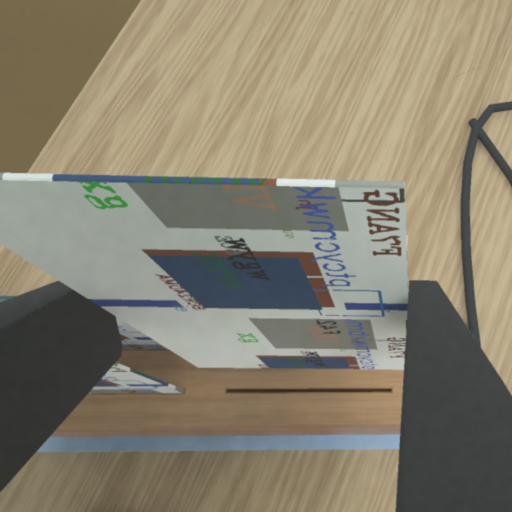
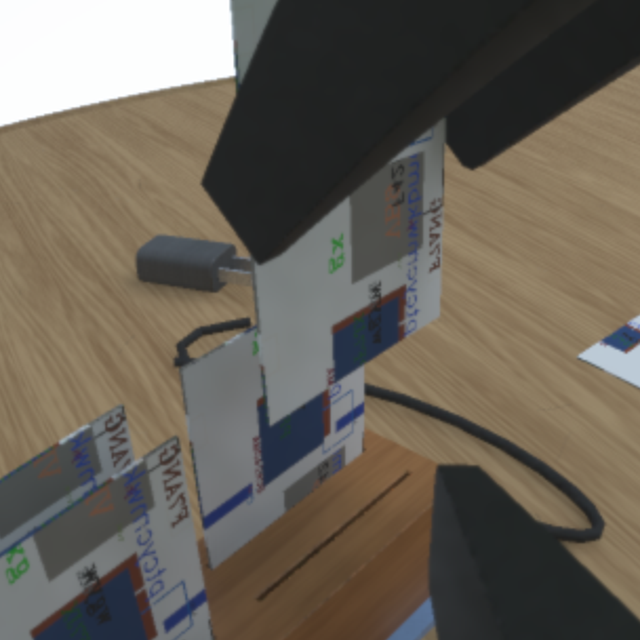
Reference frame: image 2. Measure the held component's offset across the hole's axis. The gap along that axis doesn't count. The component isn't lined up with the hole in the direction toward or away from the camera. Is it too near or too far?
Too far

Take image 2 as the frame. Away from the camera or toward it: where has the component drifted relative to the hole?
Away from it

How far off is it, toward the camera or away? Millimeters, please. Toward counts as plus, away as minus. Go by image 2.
-4.7 mm

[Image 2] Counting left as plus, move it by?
4.8 mm

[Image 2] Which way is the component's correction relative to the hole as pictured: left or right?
Left
